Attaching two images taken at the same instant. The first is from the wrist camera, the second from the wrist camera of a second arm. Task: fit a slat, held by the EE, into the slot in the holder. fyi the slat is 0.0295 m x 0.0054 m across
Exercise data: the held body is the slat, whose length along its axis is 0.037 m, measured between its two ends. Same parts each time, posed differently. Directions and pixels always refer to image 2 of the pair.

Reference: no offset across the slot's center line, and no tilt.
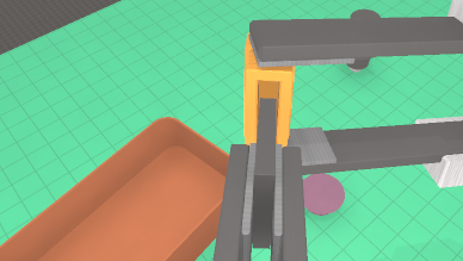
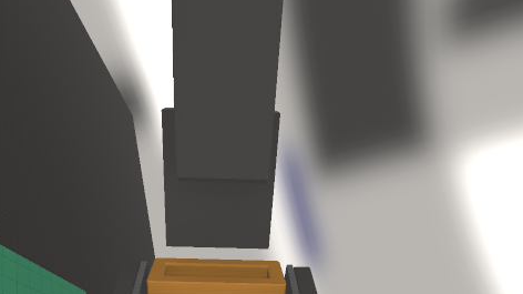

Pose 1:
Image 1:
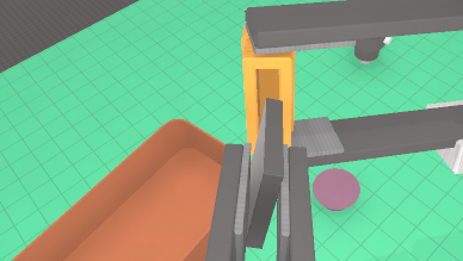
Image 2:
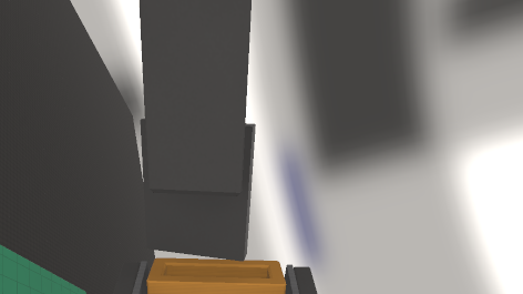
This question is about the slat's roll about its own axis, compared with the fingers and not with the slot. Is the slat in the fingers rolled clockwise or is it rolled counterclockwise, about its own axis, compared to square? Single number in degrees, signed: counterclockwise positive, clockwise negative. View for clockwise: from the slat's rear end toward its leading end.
-9
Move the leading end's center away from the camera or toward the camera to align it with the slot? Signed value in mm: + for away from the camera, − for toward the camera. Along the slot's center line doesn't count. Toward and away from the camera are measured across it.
-1.1

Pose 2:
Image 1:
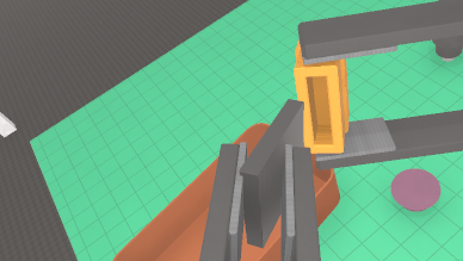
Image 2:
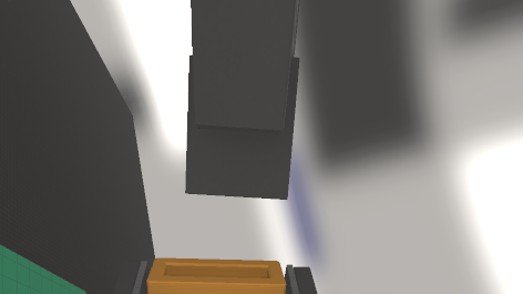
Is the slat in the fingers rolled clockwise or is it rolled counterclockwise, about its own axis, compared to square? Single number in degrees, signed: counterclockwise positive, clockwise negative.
5
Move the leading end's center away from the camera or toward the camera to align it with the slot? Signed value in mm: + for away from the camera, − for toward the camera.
-5.9

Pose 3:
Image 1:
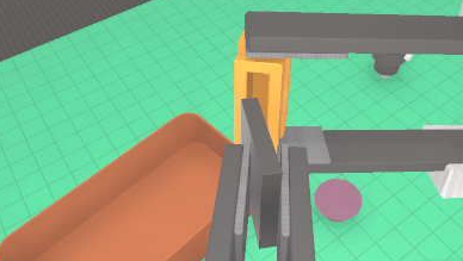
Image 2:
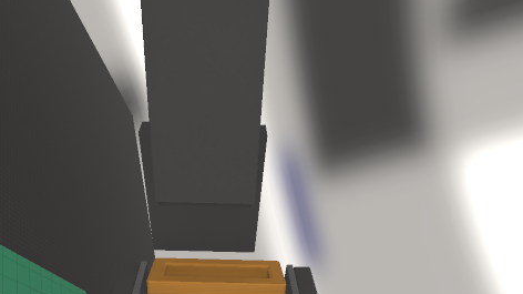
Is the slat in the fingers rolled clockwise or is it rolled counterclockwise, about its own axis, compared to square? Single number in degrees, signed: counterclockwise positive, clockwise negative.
0
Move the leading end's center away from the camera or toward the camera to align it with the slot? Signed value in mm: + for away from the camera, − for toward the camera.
-1.6
